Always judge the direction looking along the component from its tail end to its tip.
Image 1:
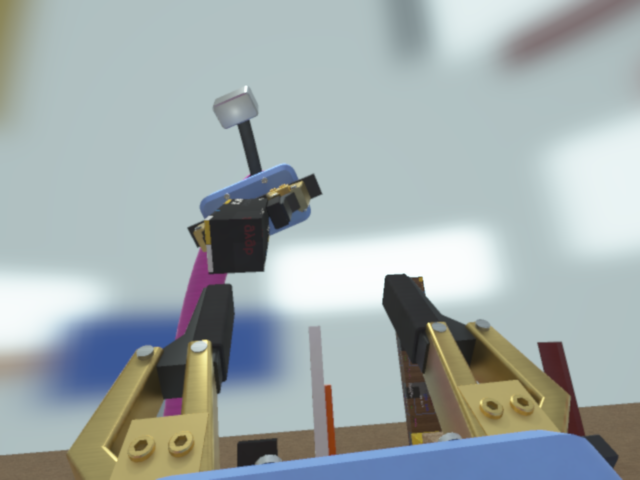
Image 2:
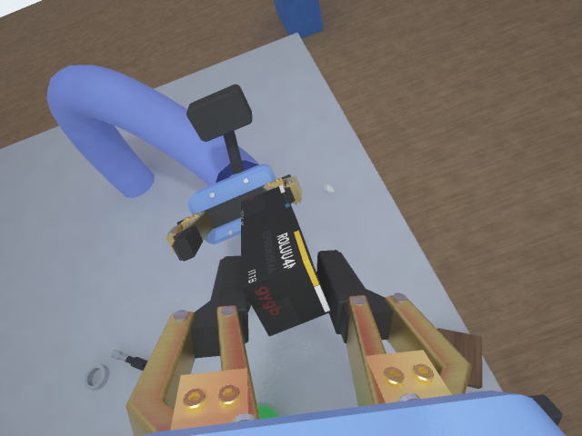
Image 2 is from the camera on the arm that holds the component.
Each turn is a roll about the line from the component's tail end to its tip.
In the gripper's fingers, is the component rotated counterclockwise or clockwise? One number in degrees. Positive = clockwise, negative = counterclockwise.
-22
